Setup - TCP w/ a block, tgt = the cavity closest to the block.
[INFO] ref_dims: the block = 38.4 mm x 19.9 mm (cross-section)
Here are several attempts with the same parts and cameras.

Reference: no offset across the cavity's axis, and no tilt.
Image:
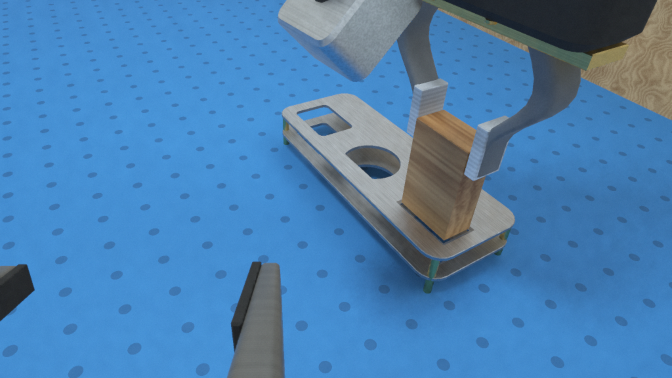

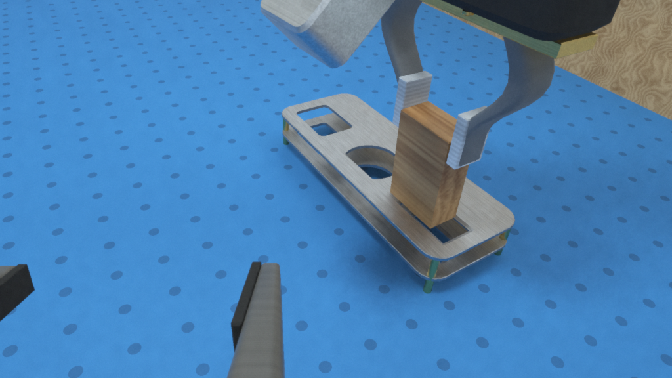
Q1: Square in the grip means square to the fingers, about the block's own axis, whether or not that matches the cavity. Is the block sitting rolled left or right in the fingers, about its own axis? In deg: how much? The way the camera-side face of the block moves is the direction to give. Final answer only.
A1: 0.0 deg

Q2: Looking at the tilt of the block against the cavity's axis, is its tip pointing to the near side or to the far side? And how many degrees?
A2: 1.3 deg to the far side

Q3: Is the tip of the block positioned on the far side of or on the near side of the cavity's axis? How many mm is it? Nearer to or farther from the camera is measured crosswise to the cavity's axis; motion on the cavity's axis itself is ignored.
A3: 7 mm to the far side

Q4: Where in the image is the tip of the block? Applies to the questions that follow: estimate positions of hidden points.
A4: [421, 204]

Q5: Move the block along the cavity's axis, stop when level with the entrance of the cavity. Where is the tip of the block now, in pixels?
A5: [421, 205]

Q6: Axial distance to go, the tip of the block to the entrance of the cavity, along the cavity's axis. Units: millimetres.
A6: 0 mm

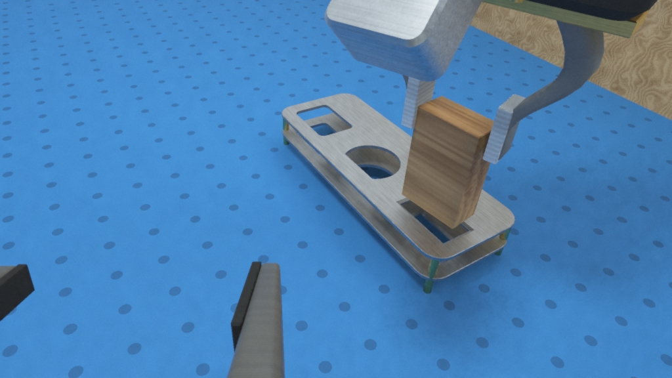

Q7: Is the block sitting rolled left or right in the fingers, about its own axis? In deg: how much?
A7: 10.0 deg left

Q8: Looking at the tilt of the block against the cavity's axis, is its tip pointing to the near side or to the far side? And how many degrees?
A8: 0.0 deg

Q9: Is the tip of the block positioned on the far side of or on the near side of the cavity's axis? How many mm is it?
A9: 0 mm

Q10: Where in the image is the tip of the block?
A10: [436, 204]

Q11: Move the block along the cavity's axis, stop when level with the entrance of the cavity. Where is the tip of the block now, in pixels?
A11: [434, 215]

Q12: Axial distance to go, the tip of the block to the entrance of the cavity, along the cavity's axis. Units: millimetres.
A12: 9 mm

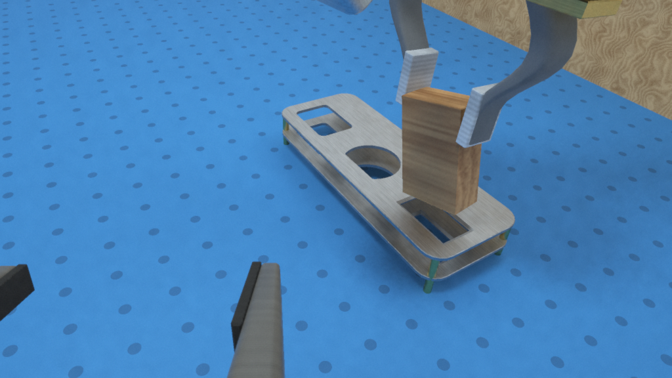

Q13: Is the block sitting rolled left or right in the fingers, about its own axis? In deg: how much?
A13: 7.7 deg right

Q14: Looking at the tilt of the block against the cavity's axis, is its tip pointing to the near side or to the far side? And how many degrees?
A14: 7.6 deg to the near side

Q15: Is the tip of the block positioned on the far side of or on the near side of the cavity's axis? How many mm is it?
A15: 0 mm

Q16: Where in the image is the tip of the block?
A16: [438, 197]

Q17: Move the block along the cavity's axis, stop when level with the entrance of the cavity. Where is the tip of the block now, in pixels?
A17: [434, 215]

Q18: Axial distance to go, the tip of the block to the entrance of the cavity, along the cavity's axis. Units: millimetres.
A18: 14 mm

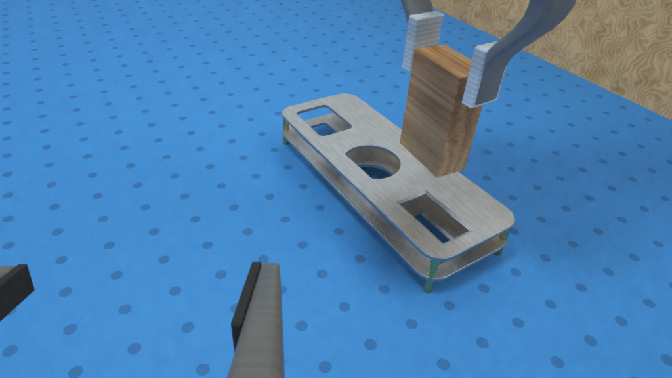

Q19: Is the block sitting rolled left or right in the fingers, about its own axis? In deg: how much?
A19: 6.1 deg left

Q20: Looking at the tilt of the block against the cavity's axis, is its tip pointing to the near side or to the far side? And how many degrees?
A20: 0.0 deg

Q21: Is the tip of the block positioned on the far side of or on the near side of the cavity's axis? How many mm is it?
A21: 18 mm to the far side

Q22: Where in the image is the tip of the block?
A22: [430, 156]

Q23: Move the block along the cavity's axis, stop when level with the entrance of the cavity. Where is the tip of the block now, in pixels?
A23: [422, 194]

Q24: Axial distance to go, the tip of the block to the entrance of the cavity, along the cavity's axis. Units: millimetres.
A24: 29 mm

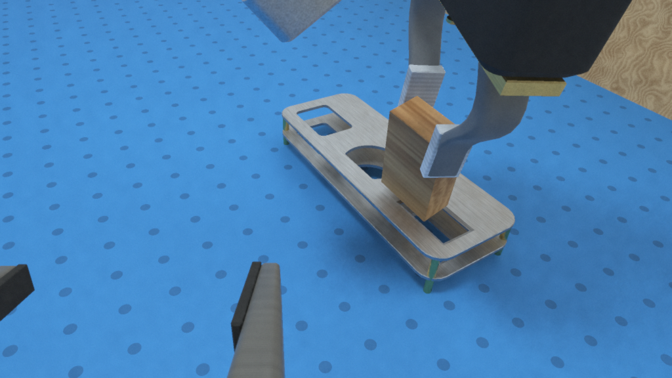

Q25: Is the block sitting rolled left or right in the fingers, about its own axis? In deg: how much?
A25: 29.2 deg right

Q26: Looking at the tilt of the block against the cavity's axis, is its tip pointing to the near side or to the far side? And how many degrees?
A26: 13.5 deg to the far side

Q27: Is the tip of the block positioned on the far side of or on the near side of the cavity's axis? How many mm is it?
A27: 10 mm to the far side

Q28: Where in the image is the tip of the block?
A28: [413, 193]

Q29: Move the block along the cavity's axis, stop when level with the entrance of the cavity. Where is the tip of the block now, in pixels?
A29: [412, 200]

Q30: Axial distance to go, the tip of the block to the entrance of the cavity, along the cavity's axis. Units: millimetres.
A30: 5 mm

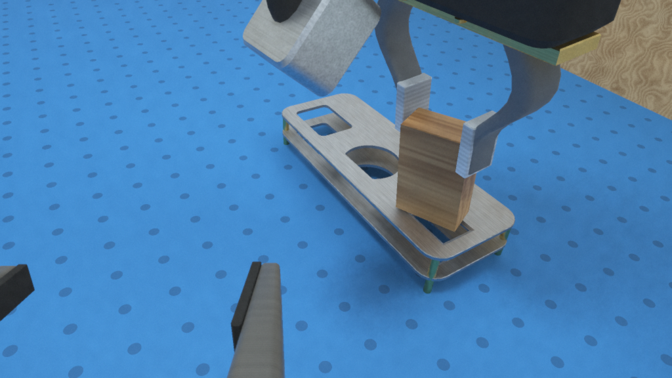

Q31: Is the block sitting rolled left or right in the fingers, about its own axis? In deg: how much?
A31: 22.2 deg right

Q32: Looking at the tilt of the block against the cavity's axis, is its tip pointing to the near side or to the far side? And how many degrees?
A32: 3.5 deg to the far side

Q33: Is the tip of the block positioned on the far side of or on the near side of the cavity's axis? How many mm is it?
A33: 2 mm to the far side

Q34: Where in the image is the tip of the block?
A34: [431, 209]

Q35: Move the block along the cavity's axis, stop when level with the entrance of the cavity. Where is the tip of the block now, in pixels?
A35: [430, 213]

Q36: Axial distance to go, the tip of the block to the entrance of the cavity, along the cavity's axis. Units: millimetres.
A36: 3 mm
